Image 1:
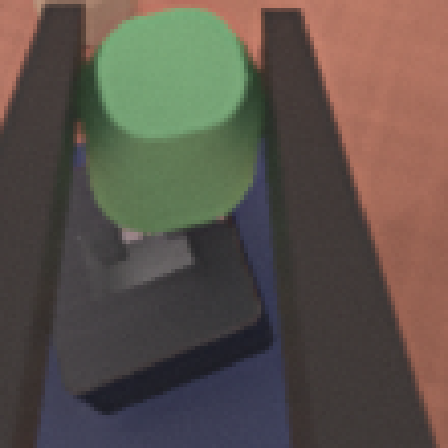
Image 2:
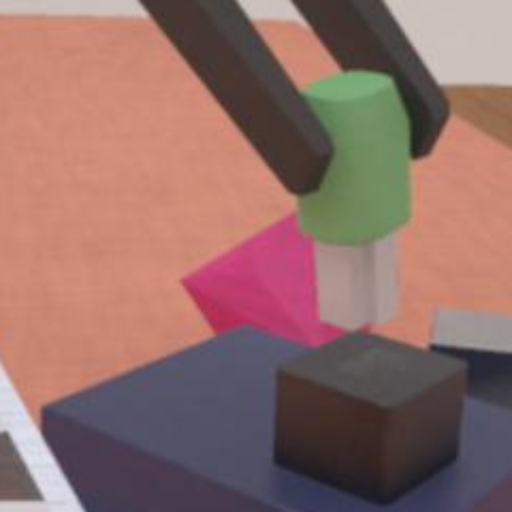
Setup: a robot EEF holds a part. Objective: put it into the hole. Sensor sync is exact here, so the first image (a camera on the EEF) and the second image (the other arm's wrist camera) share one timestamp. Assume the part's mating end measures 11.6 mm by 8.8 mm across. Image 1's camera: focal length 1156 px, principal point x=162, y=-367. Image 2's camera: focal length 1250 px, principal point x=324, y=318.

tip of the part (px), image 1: x=168, y=198
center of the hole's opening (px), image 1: x=135, y=250
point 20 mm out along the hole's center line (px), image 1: x=101, y=203
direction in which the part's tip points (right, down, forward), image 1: [0.00, 0.67, 0.74]
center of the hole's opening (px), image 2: x=373, y=363
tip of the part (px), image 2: x=360, y=312
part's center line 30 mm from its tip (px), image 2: x=350, y=127
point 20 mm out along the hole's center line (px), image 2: x=382, y=245
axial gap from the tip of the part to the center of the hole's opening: 11 mm
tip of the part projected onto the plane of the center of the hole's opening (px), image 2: x=355, y=376
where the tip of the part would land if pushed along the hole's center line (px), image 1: x=183, y=223
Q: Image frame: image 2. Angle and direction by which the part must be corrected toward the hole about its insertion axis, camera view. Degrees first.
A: 4° counterclockwise
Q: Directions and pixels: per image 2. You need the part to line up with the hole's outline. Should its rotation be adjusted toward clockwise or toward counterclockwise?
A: It should be adjusted toward counterclockwise.
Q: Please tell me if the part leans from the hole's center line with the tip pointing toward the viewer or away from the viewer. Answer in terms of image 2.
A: away
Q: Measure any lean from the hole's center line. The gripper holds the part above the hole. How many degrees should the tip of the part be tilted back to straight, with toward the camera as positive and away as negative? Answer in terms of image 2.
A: +7°
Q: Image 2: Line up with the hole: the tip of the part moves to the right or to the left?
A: right
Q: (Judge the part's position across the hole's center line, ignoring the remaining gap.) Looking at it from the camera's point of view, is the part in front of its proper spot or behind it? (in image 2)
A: front
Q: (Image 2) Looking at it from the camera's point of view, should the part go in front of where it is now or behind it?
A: behind
